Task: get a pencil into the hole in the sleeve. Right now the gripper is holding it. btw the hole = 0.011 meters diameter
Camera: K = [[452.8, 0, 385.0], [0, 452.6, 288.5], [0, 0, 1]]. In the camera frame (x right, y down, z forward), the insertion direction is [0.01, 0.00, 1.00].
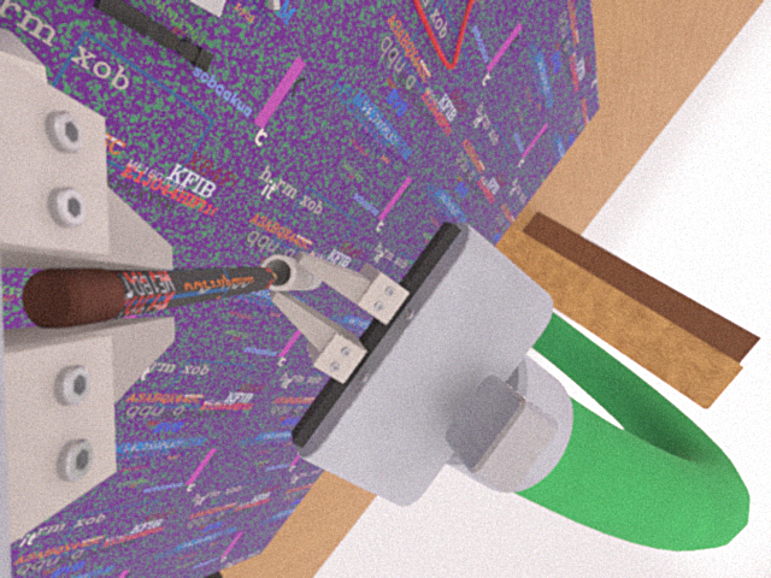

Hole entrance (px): (277, 272)
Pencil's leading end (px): (276, 276)
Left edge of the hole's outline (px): (263, 272)
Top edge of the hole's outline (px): (277, 259)

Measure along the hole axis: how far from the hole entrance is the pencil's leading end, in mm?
Unclear from nearly end-on: probably 0 to 11 mm. A look from the side would help.
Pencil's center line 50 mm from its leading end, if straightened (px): (232, 272)
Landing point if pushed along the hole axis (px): (276, 276)

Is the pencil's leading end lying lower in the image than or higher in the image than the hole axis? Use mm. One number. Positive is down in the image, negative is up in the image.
+2

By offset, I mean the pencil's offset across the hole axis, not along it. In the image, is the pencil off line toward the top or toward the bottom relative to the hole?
Toward the bottom

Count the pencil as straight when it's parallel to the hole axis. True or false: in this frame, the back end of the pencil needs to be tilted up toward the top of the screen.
True

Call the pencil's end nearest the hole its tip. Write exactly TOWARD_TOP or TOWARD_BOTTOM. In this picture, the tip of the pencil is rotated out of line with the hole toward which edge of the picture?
TOWARD_TOP

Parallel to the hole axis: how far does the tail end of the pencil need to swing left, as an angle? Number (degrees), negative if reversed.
-1.1
